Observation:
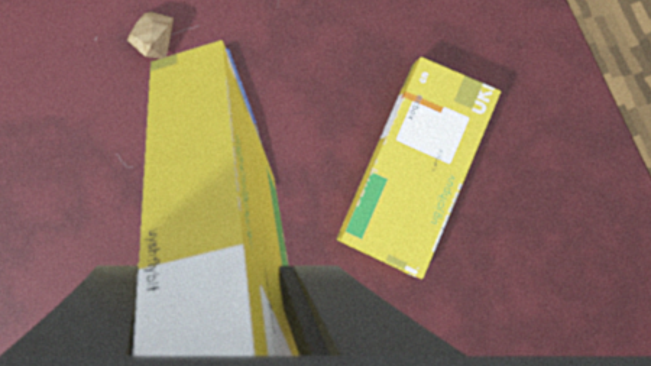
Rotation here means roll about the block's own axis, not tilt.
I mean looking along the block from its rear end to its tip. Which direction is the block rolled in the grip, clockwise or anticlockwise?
Anticlockwise

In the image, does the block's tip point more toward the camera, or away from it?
Away

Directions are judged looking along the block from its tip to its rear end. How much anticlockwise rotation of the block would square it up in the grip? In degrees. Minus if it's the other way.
+20

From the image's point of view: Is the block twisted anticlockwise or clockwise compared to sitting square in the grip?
Anticlockwise

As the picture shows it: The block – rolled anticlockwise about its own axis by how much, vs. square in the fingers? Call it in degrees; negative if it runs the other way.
+20
